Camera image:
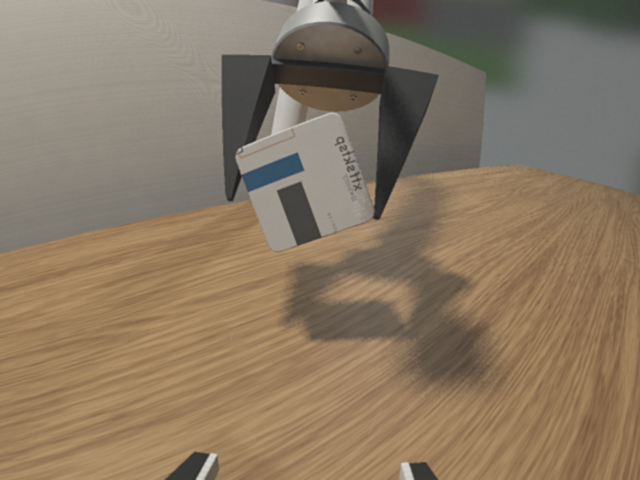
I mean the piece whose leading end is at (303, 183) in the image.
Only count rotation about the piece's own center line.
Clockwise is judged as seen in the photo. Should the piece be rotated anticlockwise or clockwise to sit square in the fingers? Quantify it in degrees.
26.9° clockwise

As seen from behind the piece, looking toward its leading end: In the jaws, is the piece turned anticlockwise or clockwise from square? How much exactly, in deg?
26.9° clockwise

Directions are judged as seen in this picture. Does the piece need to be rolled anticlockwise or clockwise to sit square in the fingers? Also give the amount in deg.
26.9° clockwise

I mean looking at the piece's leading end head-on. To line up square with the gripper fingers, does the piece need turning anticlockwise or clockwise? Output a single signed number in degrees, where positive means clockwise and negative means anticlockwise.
26.9
